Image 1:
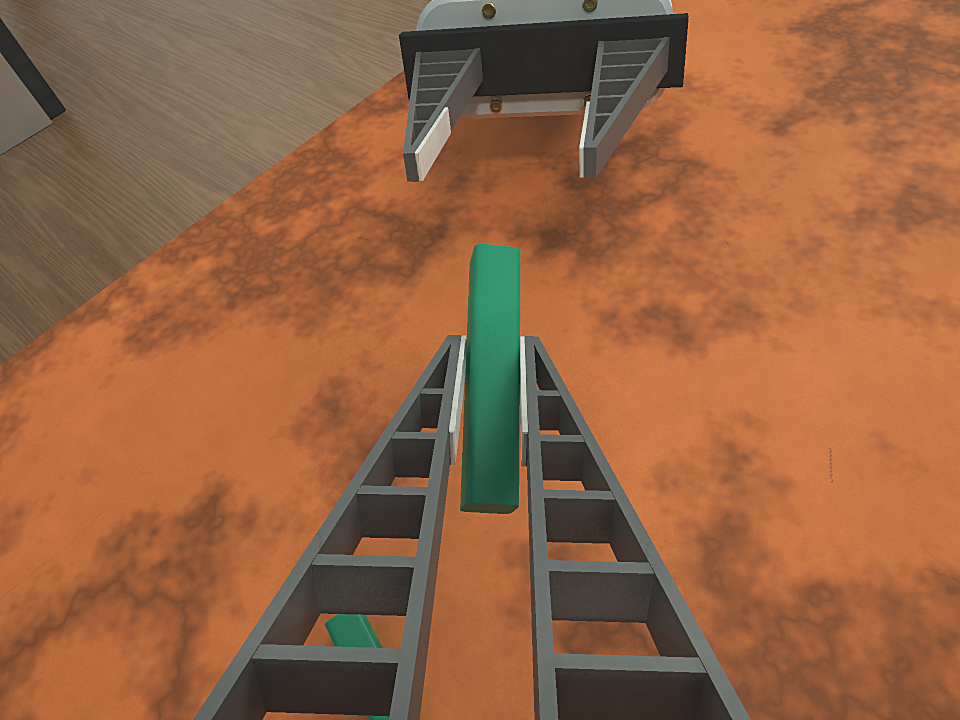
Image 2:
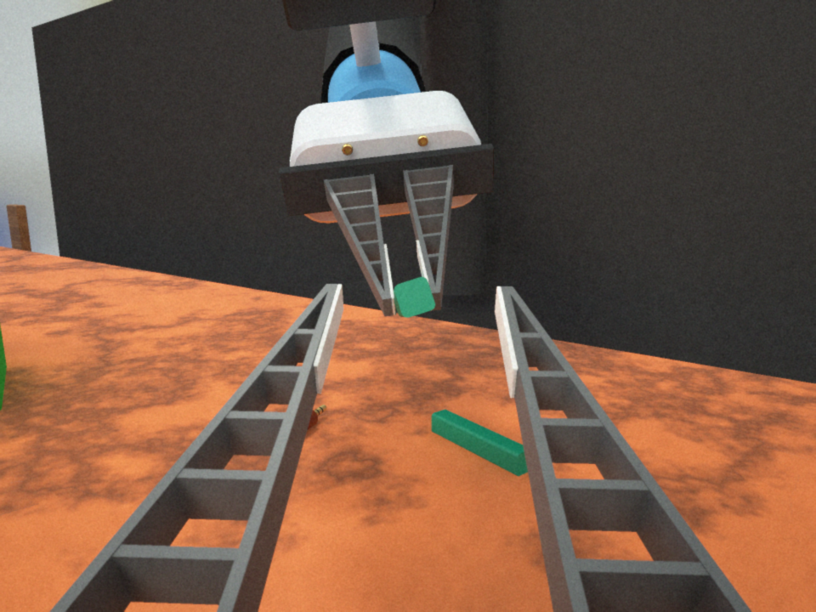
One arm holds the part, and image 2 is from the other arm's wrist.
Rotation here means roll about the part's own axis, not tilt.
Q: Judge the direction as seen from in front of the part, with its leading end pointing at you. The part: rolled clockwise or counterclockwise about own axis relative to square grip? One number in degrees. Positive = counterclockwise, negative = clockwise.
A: 11
